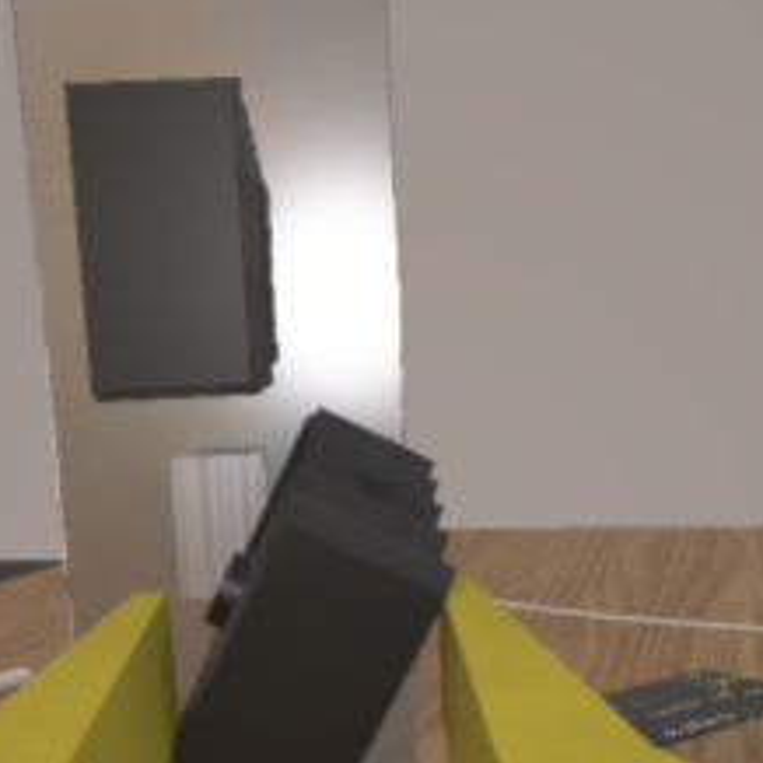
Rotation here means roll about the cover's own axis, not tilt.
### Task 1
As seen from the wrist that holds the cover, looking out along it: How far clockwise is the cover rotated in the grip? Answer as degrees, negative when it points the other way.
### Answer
+28

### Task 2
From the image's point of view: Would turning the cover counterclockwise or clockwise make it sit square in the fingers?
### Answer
Counterclockwise
